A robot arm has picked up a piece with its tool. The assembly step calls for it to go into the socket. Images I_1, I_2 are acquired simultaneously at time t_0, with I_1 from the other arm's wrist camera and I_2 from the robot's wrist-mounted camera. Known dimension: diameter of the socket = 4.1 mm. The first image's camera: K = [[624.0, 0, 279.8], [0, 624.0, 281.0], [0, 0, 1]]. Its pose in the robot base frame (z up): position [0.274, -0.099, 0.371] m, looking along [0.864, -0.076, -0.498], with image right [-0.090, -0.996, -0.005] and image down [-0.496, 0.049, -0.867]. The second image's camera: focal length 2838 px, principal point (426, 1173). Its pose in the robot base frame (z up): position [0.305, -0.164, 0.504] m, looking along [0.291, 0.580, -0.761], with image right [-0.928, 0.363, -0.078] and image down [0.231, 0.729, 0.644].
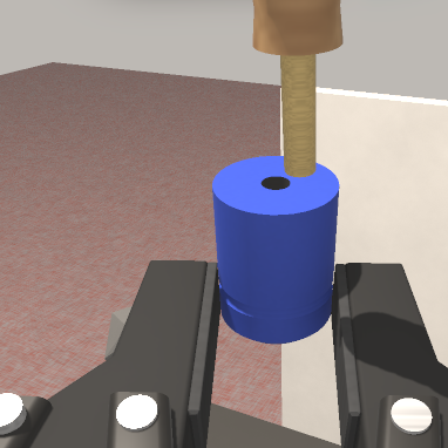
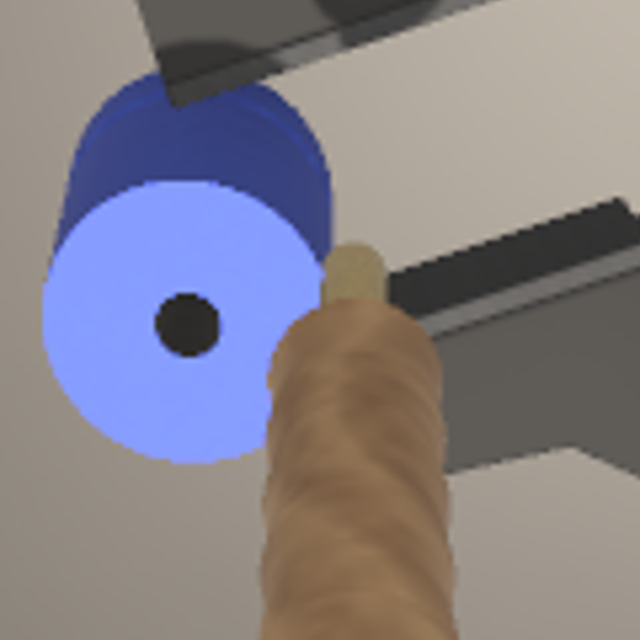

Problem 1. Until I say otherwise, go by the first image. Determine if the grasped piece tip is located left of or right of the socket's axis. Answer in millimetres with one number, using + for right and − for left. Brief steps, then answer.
Tip at (300, 170), socket at (275, 183)
Gap along the axis ≈ 7.5 mm
Pushed straight in, it lands at (298, 225)
Its miss has a component of 23.4 px right
Scale that way ≈ 7.54 px/mm
Offset = 23.4 / 7.54 = 3.1 mm
Answer: 3.1
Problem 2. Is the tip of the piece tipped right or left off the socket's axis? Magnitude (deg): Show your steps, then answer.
Tip at (300, 170)
10 mm back along its center line: (298, 86)
If it were straight, that would be at (302, 86)
The difference has a component of 3.5 px left
At about 9.2 px/mm, that's 3.5 / 9.2 = 0.4 mm
Its rear end leans asin(0.4 / 10) = 2° that way, so its tip points right
Answer: 2° right
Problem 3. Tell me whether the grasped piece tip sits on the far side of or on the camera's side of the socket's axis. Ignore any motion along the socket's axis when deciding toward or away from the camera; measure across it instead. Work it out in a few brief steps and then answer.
The first image: tip at (300, 170), socket at (275, 183)
The second image: tip at (353, 272), socket at (188, 325)
Let g be the gap along the axis, d the offset away from the first image's camera, and s the offset to the right in the first image
s ≈ 3.1 mm
In the first image it looks 1.4 mm out along the axis: 0.89 g + 0.46 d - 0.01 s = 1.4
In the second image it looks 9.2 mm across the axis (right is positive): -0.91 d - 0.41 s = 9.2
Solving: g = 7.6 mm, d = -11.5 mm
Answer: Camera's side
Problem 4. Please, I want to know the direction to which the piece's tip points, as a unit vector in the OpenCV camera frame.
[0.04, 0.81, 0.58]
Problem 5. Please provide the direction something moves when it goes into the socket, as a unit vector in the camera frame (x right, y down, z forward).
[0.00, 0.81, 0.59]
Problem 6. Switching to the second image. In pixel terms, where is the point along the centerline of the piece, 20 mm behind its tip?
(355, 427)
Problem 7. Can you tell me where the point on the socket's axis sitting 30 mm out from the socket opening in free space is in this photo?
(165, 542)
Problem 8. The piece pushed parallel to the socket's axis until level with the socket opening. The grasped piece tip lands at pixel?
(353, 226)
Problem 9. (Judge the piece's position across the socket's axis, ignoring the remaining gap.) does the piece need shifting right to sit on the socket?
no
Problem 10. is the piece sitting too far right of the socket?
yes
